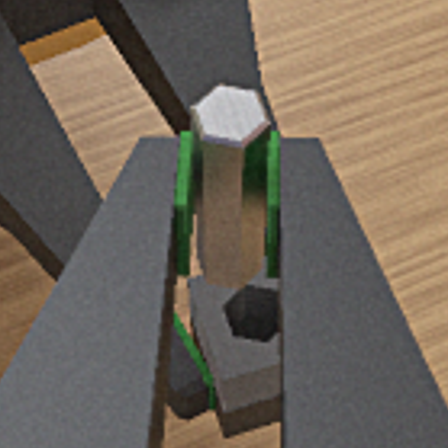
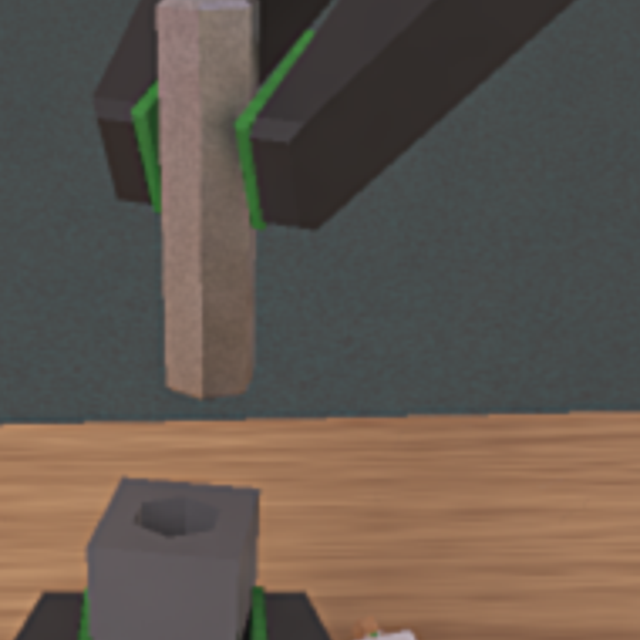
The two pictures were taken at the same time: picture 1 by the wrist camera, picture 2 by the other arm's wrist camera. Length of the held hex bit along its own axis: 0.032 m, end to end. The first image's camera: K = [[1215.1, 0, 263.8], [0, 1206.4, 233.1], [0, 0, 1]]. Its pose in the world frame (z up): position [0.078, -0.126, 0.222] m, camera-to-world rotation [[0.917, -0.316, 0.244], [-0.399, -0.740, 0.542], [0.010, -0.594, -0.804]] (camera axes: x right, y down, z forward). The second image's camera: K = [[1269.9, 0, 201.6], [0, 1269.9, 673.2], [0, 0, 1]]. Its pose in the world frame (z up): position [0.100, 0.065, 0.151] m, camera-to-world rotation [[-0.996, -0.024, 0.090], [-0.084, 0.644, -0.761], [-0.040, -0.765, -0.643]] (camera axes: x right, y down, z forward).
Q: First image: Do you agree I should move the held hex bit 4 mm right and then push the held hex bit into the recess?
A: Yes. It's already straight, so go ahead.
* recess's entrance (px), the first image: (256, 313)
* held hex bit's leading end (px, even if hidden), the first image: (229, 263)
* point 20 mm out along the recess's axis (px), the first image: (258, 243)
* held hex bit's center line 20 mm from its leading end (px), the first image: (229, 177)
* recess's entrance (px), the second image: (177, 516)
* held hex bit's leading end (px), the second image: (210, 384)
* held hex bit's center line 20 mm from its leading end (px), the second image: (209, 160)
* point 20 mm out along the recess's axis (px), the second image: (177, 321)
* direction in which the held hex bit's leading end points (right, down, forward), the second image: [0.01, 0.82, 0.57]
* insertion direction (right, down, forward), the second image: [-0.01, 0.83, 0.55]
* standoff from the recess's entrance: 15 mm
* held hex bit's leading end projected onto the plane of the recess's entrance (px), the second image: (208, 524)
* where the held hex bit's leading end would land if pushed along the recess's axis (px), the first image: (230, 312)
